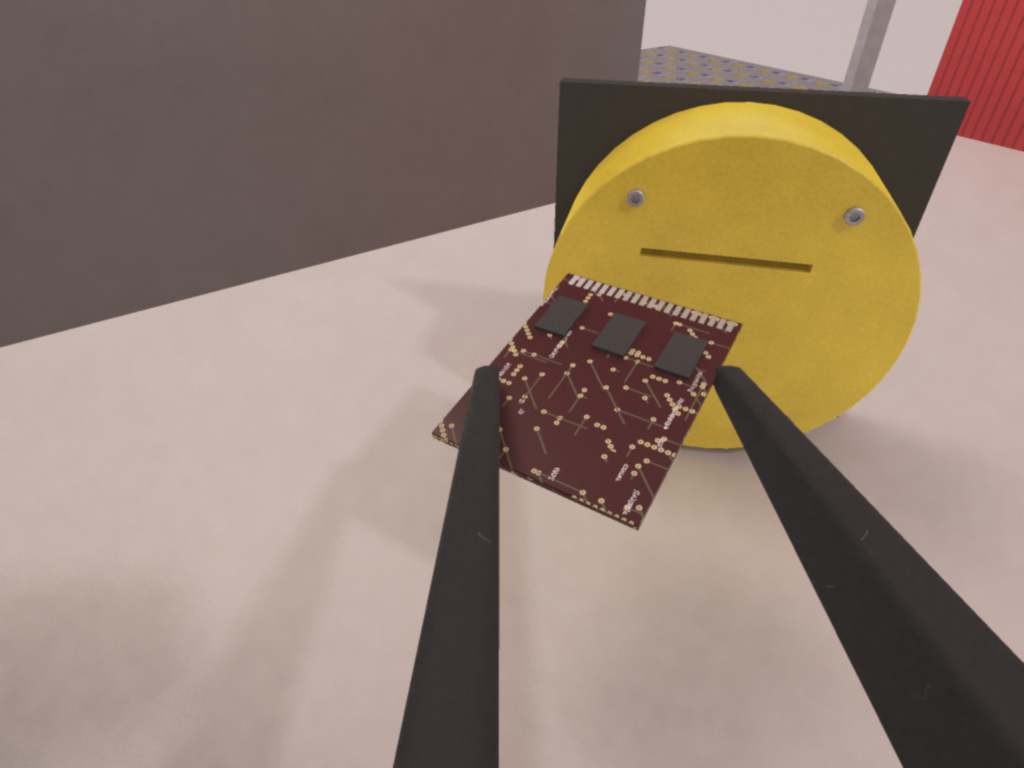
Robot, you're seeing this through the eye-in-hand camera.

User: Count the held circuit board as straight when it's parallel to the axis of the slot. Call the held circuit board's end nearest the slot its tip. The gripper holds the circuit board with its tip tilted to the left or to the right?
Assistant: The tip is tilted to the right.
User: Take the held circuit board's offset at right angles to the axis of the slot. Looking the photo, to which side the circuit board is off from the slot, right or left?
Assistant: Left
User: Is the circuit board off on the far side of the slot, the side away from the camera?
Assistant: No
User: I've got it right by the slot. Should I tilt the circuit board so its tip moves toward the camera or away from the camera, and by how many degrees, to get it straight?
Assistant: Tip away from the camera, 6.9°
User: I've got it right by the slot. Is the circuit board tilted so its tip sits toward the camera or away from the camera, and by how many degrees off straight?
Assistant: Tip toward the camera, 6.9°
